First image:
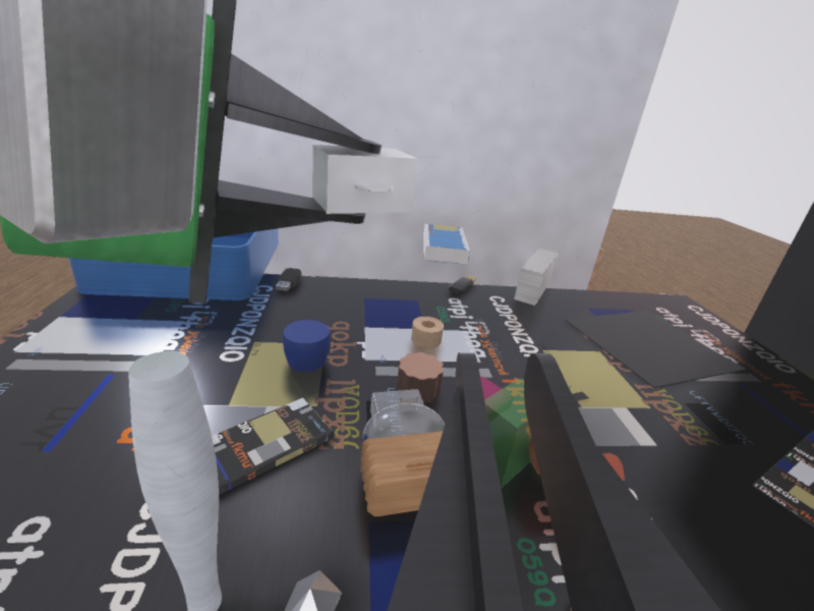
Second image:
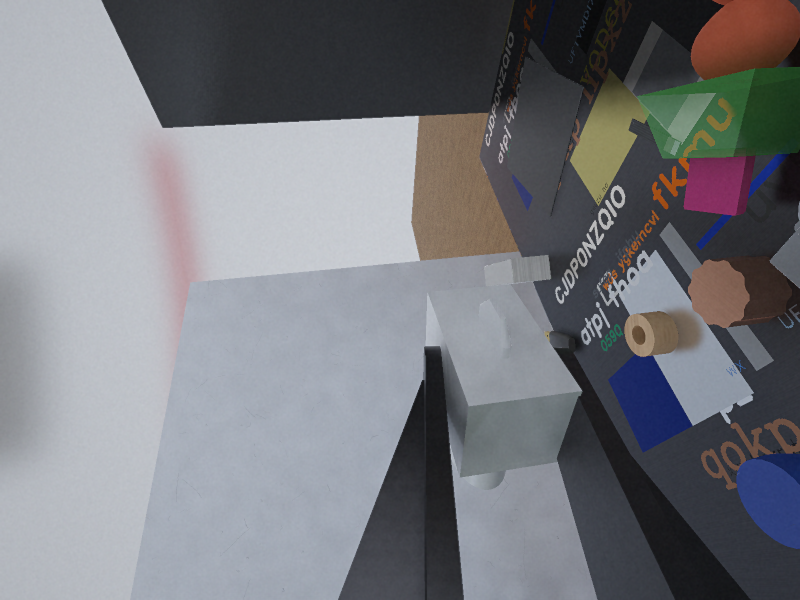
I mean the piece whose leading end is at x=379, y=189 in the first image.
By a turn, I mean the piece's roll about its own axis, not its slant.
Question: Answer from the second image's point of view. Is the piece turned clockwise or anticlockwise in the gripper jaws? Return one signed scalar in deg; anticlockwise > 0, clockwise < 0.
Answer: 10
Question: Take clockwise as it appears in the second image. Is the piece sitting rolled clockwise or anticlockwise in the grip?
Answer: anticlockwise
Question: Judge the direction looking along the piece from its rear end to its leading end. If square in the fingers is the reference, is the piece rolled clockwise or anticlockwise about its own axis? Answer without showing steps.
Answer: clockwise
